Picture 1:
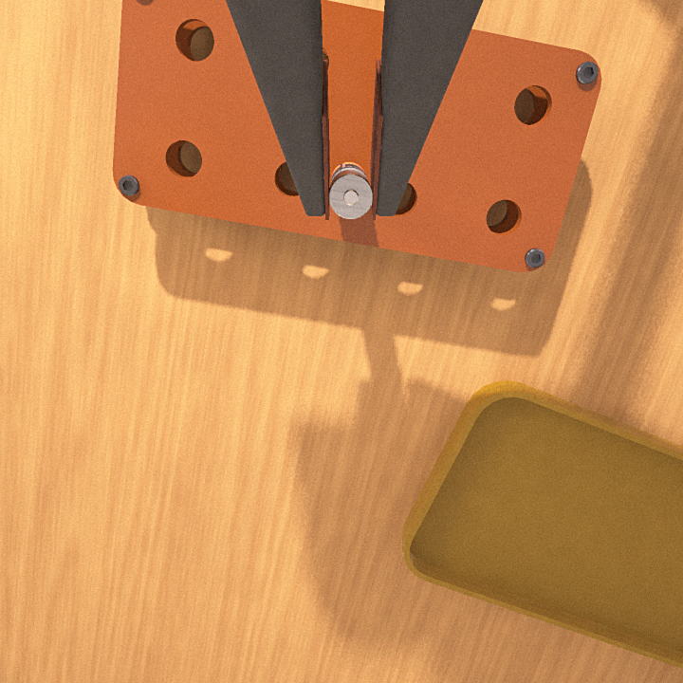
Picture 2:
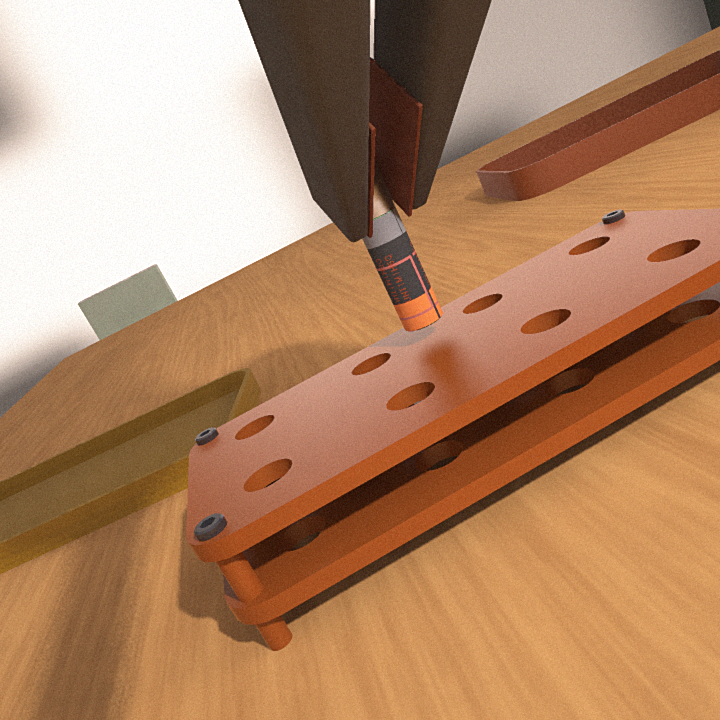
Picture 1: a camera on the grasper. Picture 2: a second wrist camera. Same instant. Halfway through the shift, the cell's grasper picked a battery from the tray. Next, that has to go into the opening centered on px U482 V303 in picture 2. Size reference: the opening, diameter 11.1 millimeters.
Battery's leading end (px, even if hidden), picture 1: (348, 180)
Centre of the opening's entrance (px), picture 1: (292, 179)
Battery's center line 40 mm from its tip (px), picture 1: (350, 195)
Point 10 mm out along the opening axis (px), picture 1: (290, 182)
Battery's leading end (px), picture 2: (424, 322)
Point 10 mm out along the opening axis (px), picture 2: (467, 269)
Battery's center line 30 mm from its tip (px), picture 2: (374, 213)
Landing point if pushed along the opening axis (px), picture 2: (430, 335)
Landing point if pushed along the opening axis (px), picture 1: (348, 178)
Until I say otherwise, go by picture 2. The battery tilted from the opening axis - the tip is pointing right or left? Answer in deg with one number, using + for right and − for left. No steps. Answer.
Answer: 0
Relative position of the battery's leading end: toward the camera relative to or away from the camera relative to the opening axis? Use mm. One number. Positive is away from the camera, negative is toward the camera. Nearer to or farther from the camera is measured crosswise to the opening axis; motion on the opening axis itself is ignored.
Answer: -7.7
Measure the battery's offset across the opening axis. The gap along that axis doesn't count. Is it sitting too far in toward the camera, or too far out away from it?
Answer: Too far in toward the camera
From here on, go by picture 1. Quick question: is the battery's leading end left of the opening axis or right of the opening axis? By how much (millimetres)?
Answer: Right, 17.2 mm
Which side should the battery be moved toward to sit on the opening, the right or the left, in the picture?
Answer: left
